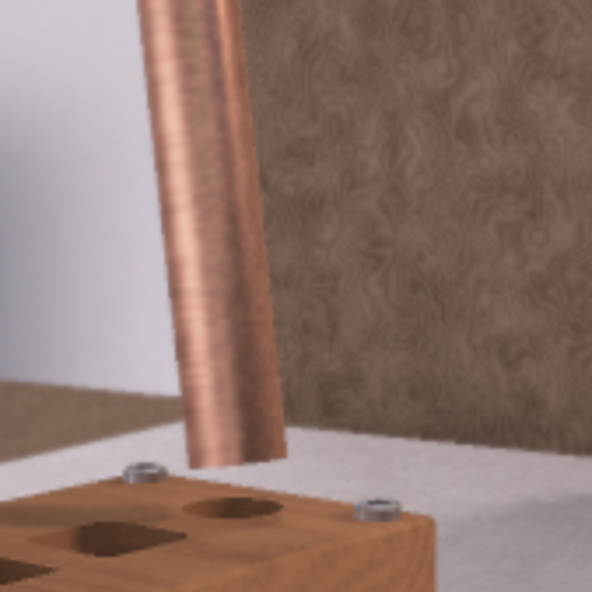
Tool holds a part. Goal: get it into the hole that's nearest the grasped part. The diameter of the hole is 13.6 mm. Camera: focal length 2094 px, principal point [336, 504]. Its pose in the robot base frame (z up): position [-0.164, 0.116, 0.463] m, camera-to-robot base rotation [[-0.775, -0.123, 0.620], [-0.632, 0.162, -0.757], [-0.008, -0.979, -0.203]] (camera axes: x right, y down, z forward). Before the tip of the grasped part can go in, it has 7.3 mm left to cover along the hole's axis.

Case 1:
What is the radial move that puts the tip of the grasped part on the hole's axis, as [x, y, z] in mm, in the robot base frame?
[4.6, -3.9, 0.0]
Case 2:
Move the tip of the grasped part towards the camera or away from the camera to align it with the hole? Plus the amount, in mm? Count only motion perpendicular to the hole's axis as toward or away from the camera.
Unclear from this view: probably between 2 mm away and 12 mm away. I'd look again from closer, or from another side.
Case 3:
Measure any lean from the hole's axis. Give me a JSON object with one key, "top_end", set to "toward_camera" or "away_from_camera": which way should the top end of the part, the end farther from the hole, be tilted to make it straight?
{"top_end": "toward_camera"}
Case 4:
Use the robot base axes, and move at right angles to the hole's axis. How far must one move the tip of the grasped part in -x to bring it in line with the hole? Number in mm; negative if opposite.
-5
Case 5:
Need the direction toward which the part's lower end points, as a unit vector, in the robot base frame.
[-0.15, 0.03, -0.99]
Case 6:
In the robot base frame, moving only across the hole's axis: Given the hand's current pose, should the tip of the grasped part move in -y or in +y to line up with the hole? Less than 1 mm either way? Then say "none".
-y
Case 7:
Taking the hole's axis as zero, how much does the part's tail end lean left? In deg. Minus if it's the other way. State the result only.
+5
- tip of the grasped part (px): [238, 462]
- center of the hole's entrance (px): [232, 507]
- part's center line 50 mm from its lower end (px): [195, 76]
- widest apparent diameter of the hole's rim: 101 px
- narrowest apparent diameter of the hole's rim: 21 px
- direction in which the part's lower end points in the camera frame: [0.10, 0.99, 0.09]
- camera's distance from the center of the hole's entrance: 28.1 cm
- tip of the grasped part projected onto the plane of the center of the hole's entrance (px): [239, 517]
